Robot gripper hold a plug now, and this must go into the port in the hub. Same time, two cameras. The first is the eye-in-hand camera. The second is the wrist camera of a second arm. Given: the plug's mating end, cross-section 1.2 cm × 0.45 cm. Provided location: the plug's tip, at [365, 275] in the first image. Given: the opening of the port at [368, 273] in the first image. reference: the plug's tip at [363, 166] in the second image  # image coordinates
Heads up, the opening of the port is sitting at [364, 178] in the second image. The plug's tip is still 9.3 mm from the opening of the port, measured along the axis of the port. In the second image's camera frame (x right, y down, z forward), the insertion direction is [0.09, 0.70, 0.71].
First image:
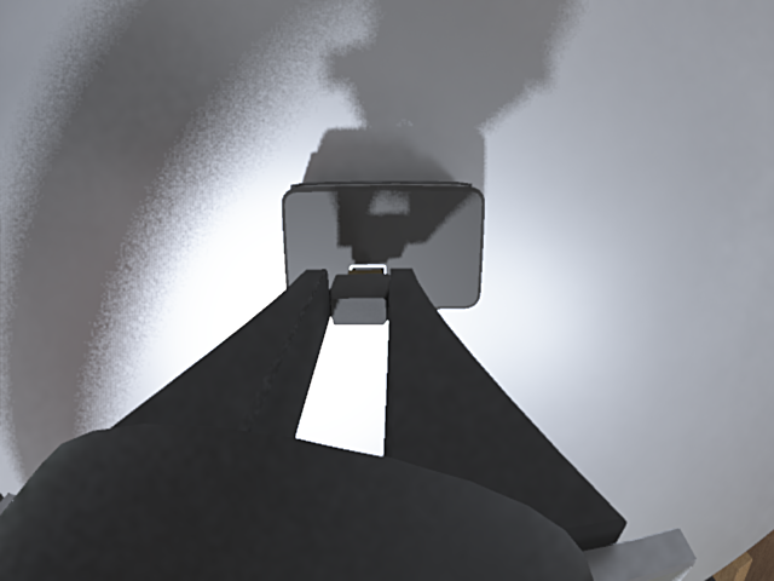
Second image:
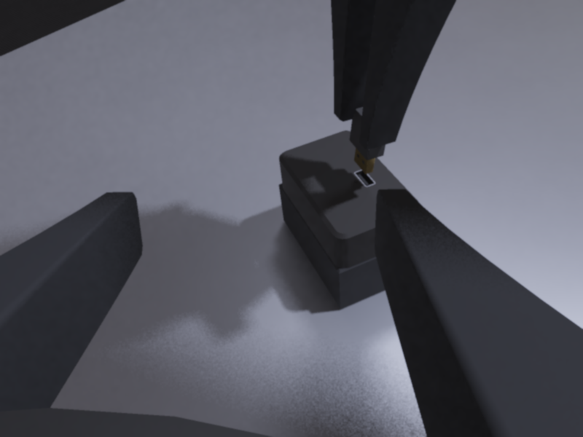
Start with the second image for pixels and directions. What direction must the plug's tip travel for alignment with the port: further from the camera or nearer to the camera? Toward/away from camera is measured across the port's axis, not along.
further
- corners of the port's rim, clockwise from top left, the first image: [351, 267], [384, 266], [384, 279], [351, 279]
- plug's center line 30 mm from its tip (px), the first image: [358, 310]
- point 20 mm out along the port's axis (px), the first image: [368, 287]
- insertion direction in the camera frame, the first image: [-0.05, -0.28, 0.96]
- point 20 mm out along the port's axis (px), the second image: [365, 148]
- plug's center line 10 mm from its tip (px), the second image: [365, 151]
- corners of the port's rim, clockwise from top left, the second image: [354, 172], [362, 169], [374, 183], [366, 186]
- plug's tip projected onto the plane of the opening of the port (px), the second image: [363, 179]
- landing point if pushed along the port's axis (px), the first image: [365, 269]
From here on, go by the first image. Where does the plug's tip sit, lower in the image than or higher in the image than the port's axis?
higher
